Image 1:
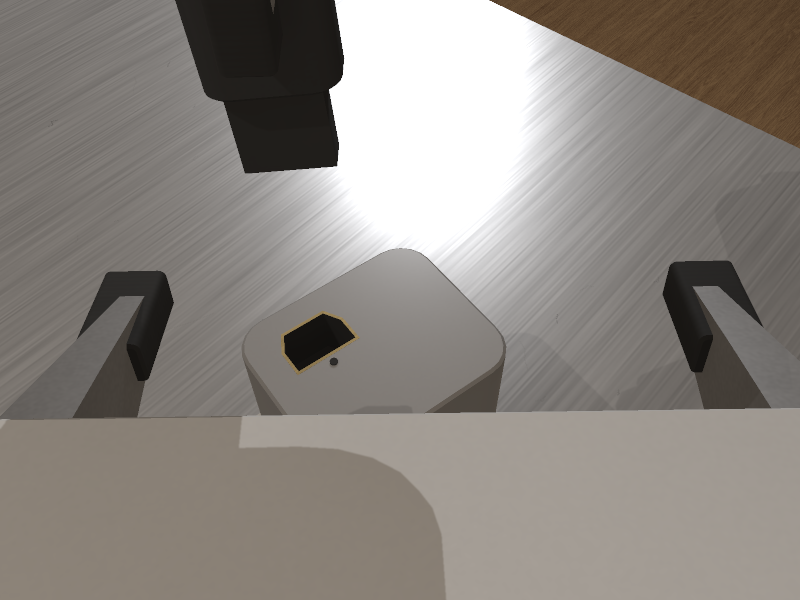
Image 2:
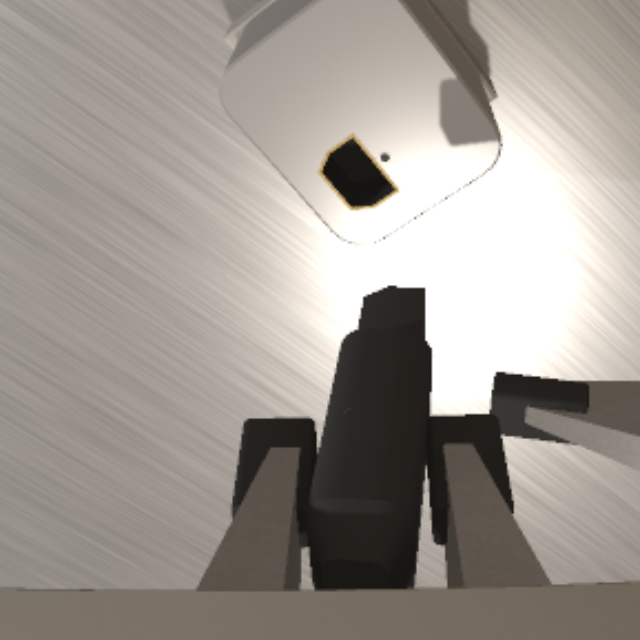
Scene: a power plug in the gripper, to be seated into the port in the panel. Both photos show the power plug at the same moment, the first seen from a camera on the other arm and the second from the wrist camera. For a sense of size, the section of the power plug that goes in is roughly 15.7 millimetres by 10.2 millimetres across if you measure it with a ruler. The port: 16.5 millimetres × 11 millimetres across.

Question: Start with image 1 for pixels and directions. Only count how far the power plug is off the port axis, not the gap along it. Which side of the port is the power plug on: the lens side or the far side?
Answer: the lens side
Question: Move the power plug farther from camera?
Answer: Yes
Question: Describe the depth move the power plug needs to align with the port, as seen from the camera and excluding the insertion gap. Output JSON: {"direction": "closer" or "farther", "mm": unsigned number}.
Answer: {"direction": "farther", "mm": 8}
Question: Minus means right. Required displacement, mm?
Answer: 2 mm
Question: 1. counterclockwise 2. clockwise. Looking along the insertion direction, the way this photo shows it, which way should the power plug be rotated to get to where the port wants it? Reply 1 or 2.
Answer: 1
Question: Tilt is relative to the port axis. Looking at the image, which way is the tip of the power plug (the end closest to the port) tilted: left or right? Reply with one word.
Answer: right
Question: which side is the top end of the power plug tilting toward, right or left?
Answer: left
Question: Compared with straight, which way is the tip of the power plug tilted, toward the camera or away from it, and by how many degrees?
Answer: Toward the camera, 7°
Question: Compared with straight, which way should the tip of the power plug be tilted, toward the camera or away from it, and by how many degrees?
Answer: Away from the camera, 7°
